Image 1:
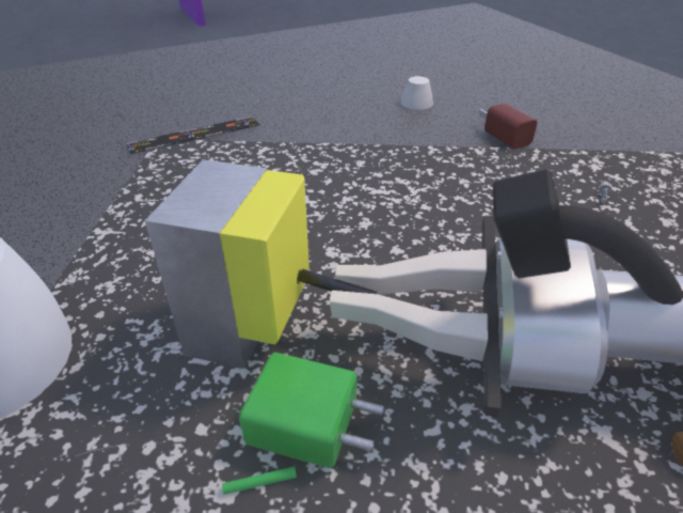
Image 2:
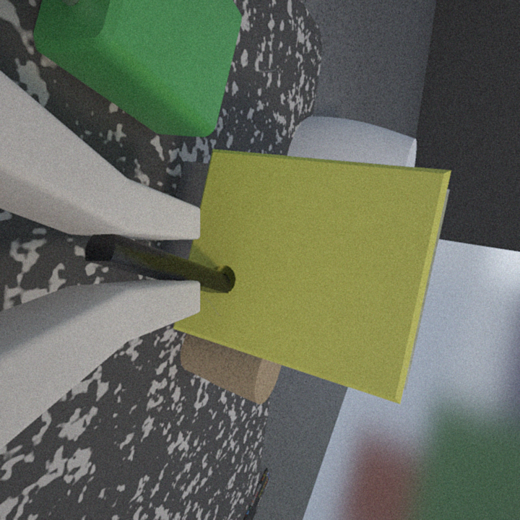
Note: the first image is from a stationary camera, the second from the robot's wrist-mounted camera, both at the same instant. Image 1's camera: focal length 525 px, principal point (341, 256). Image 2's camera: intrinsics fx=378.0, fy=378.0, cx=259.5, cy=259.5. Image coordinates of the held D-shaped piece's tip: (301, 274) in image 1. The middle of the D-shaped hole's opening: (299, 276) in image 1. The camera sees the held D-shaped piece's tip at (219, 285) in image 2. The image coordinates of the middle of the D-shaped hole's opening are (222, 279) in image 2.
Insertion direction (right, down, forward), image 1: [-0.97, -0.16, 0.20]
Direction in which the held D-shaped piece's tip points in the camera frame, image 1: [-0.93, -0.28, 0.24]
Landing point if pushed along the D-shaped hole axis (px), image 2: (220, 285)
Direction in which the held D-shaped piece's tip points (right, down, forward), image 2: [0.42, 0.21, 0.88]
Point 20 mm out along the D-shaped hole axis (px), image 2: (180, 275)
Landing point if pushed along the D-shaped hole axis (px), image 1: (300, 274)

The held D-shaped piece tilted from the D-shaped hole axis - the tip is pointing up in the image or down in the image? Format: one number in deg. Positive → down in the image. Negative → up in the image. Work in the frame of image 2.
7.0

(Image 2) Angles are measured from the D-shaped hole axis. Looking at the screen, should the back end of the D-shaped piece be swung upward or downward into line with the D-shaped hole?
downward

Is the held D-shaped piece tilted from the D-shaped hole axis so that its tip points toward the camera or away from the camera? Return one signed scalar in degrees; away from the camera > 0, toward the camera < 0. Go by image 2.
-2.7

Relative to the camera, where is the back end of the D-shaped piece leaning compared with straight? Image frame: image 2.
Away from the camera

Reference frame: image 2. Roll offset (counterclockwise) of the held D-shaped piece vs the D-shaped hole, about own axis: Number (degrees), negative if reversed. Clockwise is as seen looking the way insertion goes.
11.3

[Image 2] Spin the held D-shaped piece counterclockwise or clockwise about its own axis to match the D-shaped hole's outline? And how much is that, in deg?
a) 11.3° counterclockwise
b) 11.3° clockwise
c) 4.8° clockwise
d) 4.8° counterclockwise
b
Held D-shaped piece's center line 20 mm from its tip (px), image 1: (335, 285)
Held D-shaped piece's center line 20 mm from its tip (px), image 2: (175, 272)
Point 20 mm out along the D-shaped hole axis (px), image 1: (335, 282)
